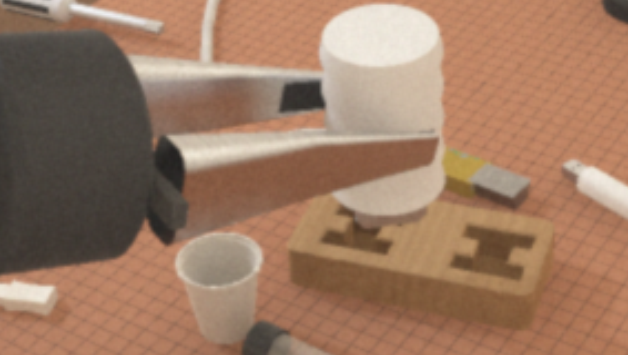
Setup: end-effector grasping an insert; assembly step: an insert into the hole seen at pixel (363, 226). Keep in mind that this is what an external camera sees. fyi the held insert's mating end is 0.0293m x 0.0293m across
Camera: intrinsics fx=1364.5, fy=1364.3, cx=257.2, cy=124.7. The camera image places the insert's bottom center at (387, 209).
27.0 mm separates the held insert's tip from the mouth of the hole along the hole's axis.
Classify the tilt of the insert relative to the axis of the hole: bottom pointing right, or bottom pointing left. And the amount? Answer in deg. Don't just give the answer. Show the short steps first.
Bottom at (387, 209)
50 mm back along its center line: (383, 111)
If it were straight, that would be at (384, 110)
The difference has a component of 0.8 px left
At about 2.49 px/mm, that's 0.8 / 2.49 = 0.3 mm
Its tail end leans asin(0.3 / 50) = 0° that way
Answer: 0°

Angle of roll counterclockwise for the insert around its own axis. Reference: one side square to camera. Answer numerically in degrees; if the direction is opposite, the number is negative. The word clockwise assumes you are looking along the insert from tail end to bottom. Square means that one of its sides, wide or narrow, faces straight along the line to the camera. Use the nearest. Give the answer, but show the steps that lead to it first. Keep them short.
Across its bottom, its midline runs from (361, 212) to (413, 206)
Square to the camera, that would run from (360, 209) to (414, 208)
So it's rolled about 7° counterclockwise
Answer: +7

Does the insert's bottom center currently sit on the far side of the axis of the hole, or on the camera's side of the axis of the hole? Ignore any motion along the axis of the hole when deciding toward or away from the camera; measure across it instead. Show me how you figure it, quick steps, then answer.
Bottom at (387, 209), hole at (363, 226)
Gap along the axis ≈ 27.0 mm
Pushed straight in, it lands at (389, 258)
Its miss has a component of 32.6 px towards the camera
Scale that way ≈ 1.42 px/mm
Offset = 32.6 / 1.42 = 23.0 mm
Answer: Camera's side

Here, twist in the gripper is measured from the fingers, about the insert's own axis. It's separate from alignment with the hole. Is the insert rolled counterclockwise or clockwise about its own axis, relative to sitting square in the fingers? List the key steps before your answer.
Across its bottom, its midline runs from (361, 212) to (413, 206)
Square in the fingers, that would run from (365, 218) to (409, 199)
So it's rolled about 26° clockwise
Answer: Clockwise

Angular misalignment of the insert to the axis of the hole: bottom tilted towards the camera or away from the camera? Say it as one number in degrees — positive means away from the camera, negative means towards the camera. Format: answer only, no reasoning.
+1

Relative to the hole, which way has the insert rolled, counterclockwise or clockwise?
Counterclockwise

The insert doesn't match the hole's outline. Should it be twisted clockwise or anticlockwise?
clockwise
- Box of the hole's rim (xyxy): [322, 201, 405, 253]
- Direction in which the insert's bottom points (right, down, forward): [0.09, 0.82, 0.57]
